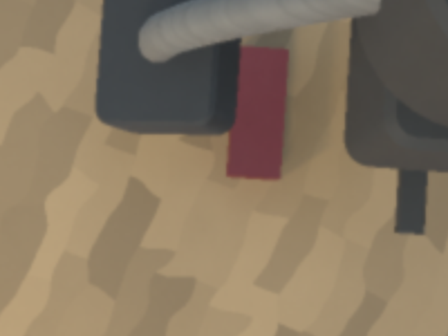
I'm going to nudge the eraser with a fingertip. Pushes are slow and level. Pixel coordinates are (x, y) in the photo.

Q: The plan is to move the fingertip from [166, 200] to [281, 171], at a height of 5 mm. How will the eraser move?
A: It slides, and turns counterclockwise by about 40° (seen from above).
